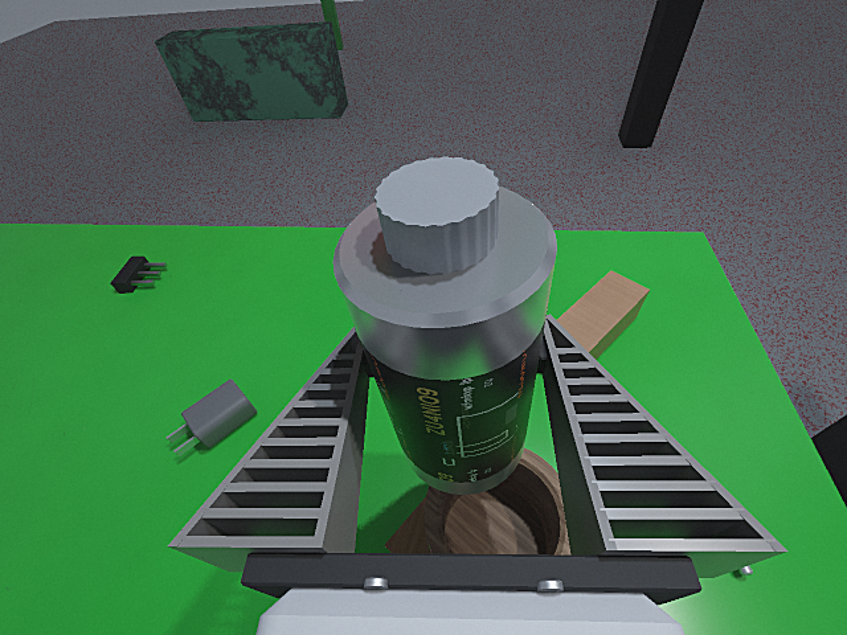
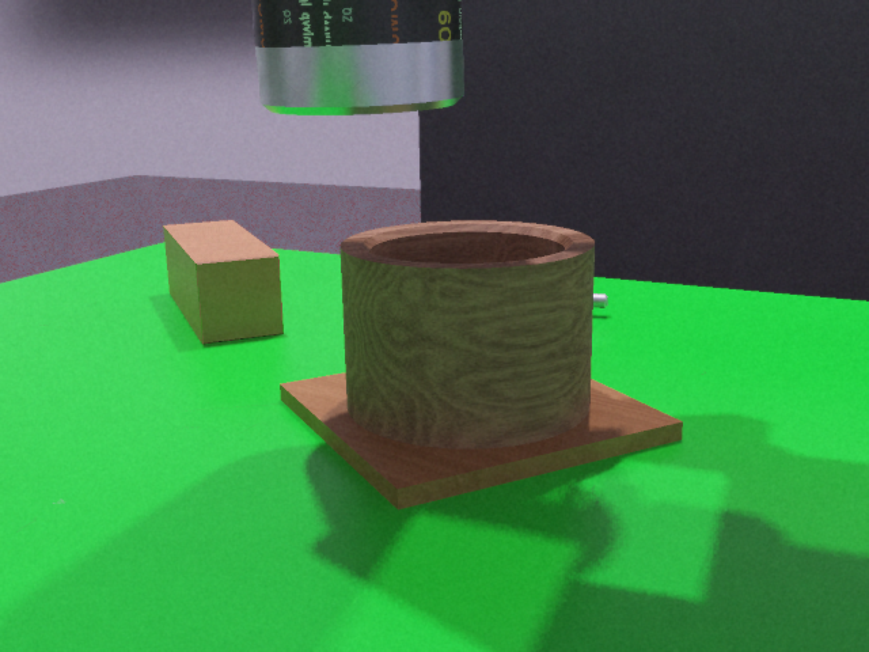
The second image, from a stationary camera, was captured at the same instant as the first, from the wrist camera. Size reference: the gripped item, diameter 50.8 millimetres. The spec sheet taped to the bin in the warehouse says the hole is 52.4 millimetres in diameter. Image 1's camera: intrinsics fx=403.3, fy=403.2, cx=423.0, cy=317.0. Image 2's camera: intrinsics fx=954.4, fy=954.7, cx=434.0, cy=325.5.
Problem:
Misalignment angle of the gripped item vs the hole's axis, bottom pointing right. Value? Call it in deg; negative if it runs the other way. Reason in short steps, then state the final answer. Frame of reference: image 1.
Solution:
Bottom at [462, 432]
50 mm back along its center line: [454, 364]
If it were straight, that would be at [461, 364]
The difference has a component of 6.5 px left
At about 3.11 px/mm, that's 6.5 / 3.11 = 2.1 mm
Its top leans asin(2.1 / 50) = 2° that way, so its bottom points right
Answer: 2
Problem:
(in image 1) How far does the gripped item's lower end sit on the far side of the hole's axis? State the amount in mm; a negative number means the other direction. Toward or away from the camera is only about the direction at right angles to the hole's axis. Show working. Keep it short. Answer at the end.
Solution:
Image 1: bottom at [462, 432], hole at [499, 513]
Image 2: bottom at [363, 105], hole at [466, 241]
Let g be the gap along the axis, d the offset away from image 1's camera, and s the offset to the right in image 1
s ≈ -18.9 mm
In image 1 it looks 24.6 mm out along the axis: 0.27 g + 0.95 d + 0.17 s = 24.6
In image 2 it looks 34.2 mm out along the axis: 0.98 g + 0.09 d + 0.16 s = 34.2
Solving: g = 36.2 mm, d = 19.0 mm
Answer: 19.0
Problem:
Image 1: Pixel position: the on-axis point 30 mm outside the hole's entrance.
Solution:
[504, 491]
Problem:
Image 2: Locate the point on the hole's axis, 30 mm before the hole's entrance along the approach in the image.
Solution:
[465, 127]
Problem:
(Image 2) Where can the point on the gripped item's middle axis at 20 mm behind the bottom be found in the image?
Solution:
[358, 22]
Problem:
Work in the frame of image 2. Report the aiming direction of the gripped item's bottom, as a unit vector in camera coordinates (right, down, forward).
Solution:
[0.03, 0.95, 0.31]
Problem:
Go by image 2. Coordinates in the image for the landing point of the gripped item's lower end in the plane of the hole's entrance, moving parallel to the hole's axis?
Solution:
[368, 248]
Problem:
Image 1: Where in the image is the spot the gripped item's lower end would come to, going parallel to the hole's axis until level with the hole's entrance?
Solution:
[462, 465]
